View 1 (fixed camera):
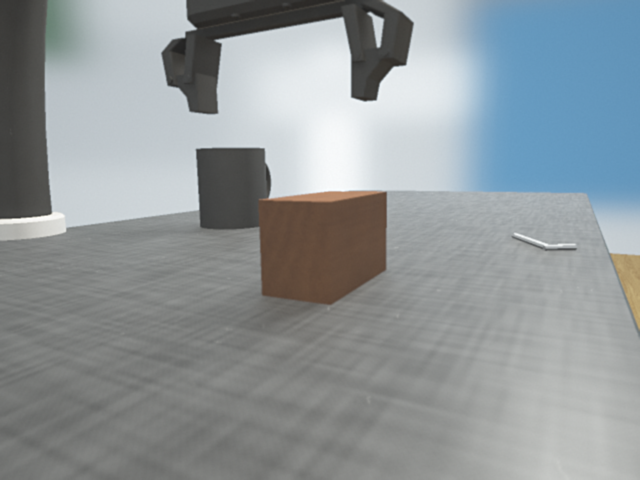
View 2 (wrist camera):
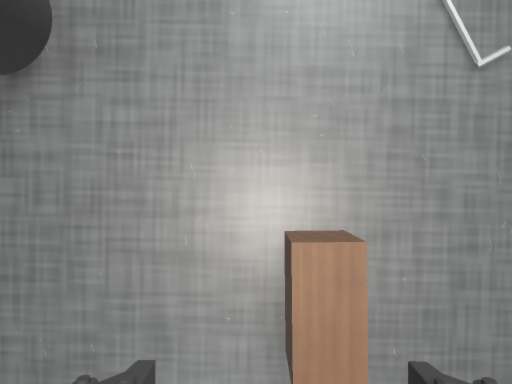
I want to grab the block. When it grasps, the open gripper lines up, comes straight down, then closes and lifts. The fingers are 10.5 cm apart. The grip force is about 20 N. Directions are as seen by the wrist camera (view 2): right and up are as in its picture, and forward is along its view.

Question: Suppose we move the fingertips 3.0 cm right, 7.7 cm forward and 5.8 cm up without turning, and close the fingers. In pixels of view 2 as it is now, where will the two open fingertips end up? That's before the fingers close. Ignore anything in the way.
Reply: (237, 225) and (402, 226)

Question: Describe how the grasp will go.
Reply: It's held firmly, and lifts cleanly.
